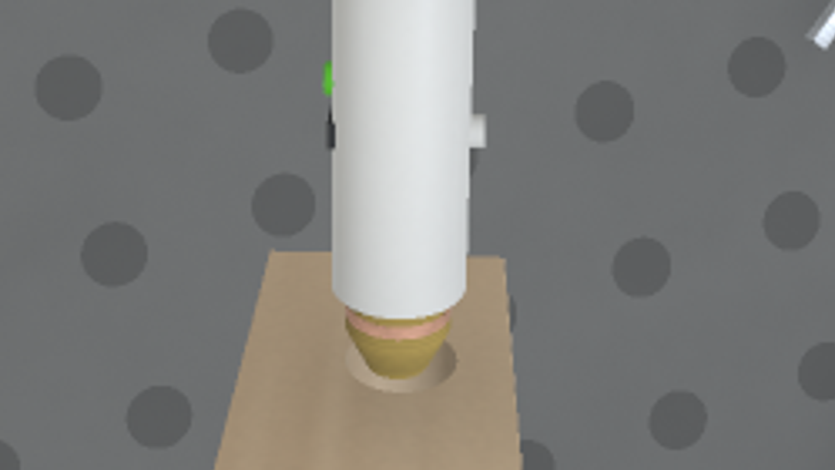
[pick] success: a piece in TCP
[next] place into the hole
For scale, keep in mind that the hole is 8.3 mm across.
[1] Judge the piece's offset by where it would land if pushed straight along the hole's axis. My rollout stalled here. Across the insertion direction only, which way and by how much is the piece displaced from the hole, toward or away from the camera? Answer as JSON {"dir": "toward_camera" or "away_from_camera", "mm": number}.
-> {"dir": "toward_camera", "mm": 1.6}
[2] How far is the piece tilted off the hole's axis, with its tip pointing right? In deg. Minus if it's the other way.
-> 0
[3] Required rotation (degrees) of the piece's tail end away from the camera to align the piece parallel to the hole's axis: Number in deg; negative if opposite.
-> 0
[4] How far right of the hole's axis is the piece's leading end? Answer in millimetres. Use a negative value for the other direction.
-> -0.3
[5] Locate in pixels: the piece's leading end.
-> (397, 360)
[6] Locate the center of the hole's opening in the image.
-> (401, 358)
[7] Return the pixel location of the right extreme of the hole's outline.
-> (457, 359)
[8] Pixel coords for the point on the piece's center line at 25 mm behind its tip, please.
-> (402, 36)
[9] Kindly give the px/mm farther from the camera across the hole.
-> 7.8
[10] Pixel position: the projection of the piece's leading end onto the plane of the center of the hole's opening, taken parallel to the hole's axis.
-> (397, 371)
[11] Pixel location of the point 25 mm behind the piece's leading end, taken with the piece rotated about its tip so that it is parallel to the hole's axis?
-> (402, 36)
